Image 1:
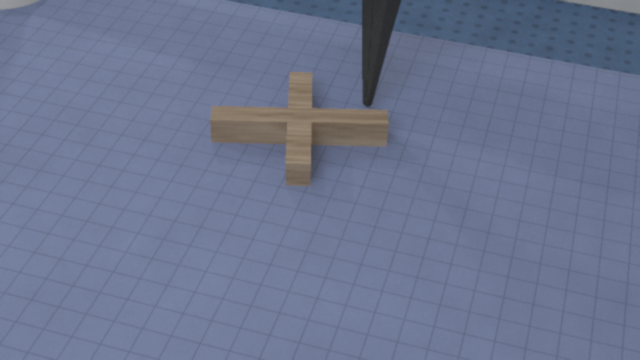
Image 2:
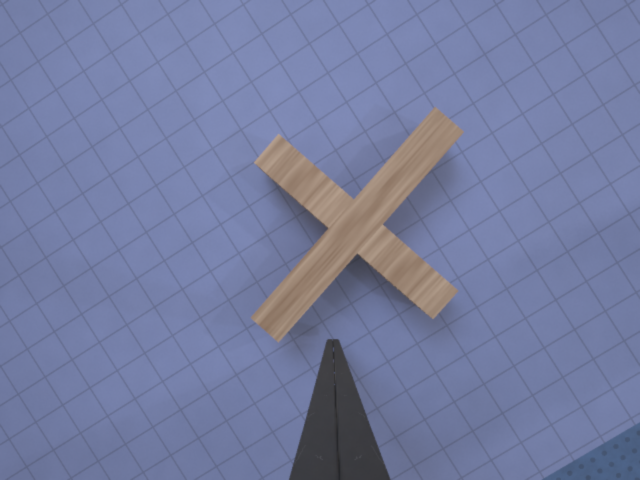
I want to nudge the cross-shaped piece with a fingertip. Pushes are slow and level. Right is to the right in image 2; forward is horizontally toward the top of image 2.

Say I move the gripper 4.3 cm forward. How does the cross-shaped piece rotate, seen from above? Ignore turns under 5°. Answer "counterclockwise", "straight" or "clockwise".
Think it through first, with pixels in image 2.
The push goes from (332, 342) to (333, 254).
In image 2, it goes mostly up.
The center of mass is at (353, 226).
The push's line passes left of the center of mass.
Pushing up, left of the center of mass, turns it clockwise.
Answer: clockwise

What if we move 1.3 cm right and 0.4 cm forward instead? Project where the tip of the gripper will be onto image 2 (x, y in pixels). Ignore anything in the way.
(360, 334)

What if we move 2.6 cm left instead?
(278, 342)
